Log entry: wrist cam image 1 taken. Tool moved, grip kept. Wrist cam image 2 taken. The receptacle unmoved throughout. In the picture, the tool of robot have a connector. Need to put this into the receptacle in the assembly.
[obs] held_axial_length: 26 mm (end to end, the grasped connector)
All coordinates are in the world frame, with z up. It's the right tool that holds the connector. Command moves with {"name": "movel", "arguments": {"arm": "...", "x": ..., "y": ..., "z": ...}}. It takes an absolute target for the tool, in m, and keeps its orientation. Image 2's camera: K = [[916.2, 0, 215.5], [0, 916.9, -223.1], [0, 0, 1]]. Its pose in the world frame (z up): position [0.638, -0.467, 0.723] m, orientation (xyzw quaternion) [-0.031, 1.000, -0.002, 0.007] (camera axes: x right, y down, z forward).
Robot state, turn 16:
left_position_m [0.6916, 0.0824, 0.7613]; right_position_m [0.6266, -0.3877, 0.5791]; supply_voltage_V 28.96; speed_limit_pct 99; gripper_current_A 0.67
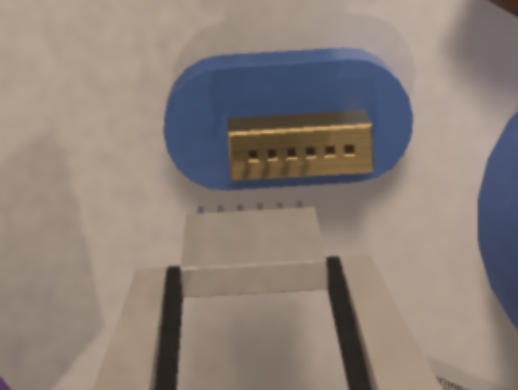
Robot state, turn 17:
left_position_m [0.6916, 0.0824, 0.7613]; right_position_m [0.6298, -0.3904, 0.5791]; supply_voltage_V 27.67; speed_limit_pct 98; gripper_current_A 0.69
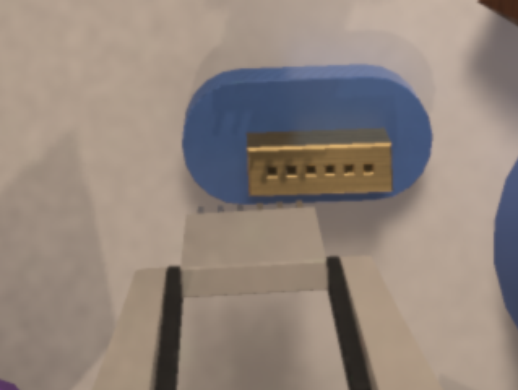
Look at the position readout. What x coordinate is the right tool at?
0.6298
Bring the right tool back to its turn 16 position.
{"name": "movel", "arguments": {"arm": "right", "x": 0.6266, "y": -0.3877, "z": 0.5791}}
